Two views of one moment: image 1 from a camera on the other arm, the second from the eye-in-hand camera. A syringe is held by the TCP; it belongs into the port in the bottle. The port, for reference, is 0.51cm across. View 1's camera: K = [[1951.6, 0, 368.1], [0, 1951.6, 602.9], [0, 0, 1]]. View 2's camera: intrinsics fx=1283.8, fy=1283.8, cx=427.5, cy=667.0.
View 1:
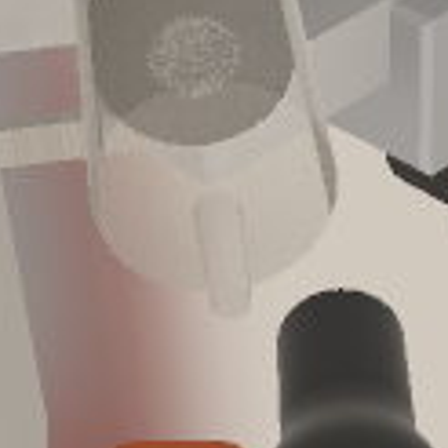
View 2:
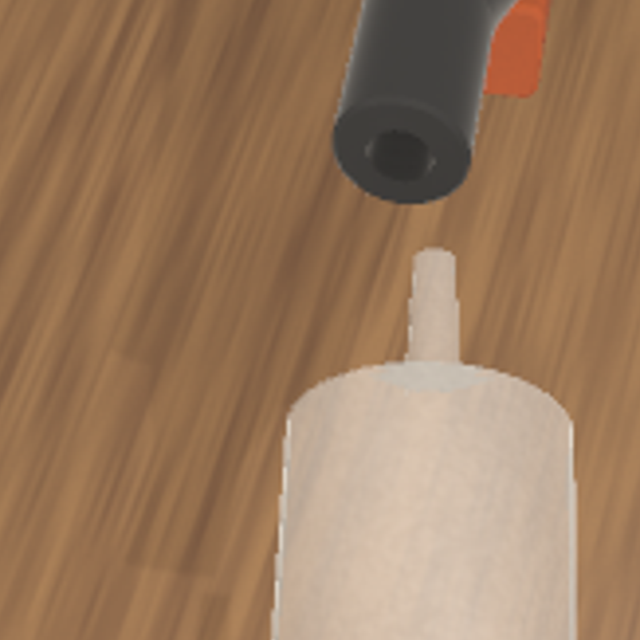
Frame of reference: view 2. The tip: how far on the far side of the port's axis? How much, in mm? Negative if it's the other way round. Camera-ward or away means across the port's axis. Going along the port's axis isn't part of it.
8.5
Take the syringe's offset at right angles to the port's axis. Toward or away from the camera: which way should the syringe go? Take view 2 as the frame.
Toward the camera
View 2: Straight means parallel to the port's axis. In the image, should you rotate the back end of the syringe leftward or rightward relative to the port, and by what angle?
Leftward, 7.4°
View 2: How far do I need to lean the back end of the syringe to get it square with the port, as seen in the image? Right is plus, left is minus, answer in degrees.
-7.4°
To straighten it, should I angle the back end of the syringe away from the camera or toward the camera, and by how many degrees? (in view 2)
Toward the camera, 4.1 degrees
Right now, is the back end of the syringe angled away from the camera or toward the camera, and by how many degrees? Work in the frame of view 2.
Away from the camera, 4.1 degrees
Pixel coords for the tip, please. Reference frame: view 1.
(231, 303)
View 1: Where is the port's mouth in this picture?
(340, 341)
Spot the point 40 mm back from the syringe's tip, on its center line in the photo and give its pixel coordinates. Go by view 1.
(192, 52)
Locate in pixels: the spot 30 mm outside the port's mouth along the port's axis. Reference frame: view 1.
(326, 174)
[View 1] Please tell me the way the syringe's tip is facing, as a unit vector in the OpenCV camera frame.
[0.14, 0.72, -0.68]
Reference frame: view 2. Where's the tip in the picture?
(434, 261)
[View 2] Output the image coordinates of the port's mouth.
(400, 156)
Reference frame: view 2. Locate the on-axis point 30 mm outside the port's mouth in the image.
(332, 492)
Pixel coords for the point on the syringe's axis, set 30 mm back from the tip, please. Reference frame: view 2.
(425, 602)
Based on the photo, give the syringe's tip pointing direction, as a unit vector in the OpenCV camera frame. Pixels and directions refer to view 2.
[0.03, -0.95, 0.31]
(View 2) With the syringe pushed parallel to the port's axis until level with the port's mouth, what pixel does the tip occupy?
(438, 243)
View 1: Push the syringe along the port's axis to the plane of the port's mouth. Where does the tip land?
(231, 314)
